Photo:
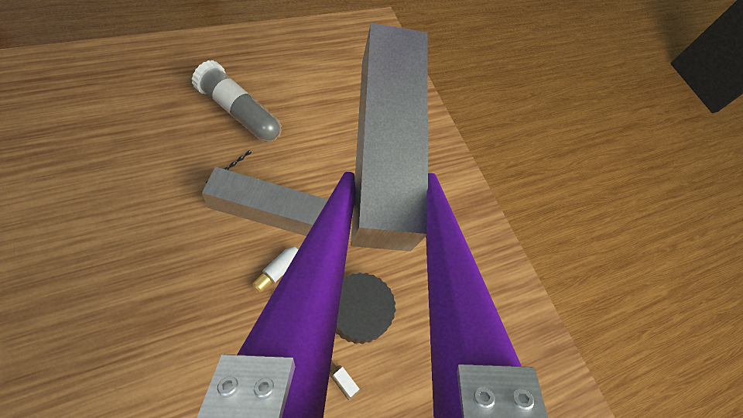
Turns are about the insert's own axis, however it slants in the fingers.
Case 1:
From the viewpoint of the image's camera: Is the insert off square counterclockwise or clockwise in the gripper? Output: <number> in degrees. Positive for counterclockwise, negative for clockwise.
-13
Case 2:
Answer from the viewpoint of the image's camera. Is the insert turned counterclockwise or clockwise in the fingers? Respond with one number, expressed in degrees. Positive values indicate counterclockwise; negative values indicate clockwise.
-13
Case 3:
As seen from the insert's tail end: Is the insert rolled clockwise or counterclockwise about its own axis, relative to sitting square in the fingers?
Clockwise
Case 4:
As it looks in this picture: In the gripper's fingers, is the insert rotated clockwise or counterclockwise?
Clockwise
